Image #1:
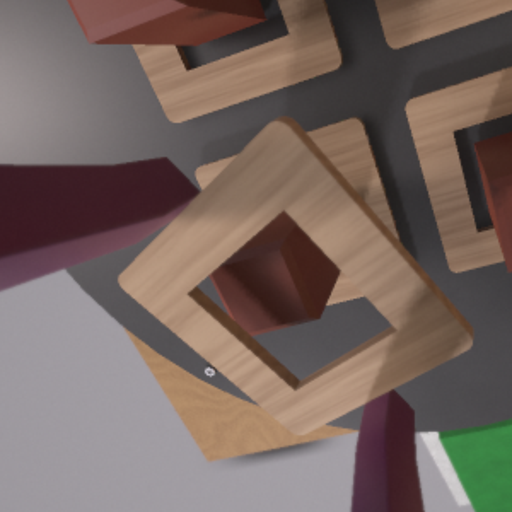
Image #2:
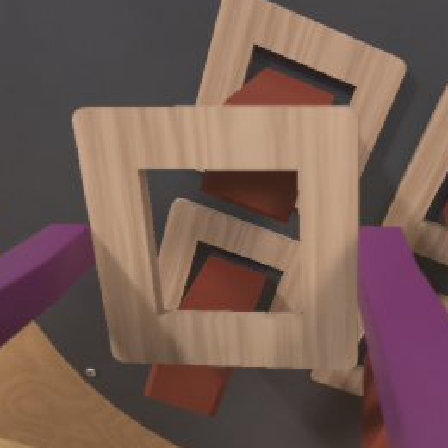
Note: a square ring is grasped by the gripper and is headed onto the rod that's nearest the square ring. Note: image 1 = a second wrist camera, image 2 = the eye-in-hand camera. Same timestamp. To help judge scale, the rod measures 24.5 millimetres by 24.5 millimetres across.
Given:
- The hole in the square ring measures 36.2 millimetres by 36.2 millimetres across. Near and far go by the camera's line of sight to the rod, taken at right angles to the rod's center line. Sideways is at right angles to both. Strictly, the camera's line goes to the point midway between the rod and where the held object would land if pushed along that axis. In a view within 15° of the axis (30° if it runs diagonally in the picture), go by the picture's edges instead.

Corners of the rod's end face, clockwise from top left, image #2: (227, 114), (307, 147), (281, 218), (206, 189)
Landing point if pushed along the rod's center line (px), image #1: (309, 279)
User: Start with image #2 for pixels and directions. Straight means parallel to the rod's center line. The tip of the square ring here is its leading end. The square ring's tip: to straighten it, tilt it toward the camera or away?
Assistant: Toward, by 7°.
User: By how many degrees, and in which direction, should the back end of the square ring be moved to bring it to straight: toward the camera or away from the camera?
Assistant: 7°, away from the camera
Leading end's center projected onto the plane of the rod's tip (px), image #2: (241, 218)
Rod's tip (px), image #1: (259, 294)
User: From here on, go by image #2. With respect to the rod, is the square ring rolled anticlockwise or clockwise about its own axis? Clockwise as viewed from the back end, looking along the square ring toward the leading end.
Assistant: Anticlockwise
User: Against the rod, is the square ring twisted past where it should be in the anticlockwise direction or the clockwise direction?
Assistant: anticlockwise
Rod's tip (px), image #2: (255, 169)
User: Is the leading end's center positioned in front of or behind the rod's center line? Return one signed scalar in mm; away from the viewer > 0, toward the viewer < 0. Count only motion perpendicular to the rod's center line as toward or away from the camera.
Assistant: 14.2
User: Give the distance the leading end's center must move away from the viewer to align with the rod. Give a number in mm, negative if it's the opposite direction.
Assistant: -14.2
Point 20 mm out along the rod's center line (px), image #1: (233, 330)
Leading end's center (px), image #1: (296, 302)
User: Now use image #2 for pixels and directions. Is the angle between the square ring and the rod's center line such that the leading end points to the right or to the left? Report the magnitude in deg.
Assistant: Right, 6°
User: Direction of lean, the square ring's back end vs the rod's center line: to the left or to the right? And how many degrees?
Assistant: Left, 6°
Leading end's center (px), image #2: (228, 242)
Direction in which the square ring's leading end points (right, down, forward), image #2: [0.07, -0.32, 0.94]
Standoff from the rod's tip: 13.8 mm
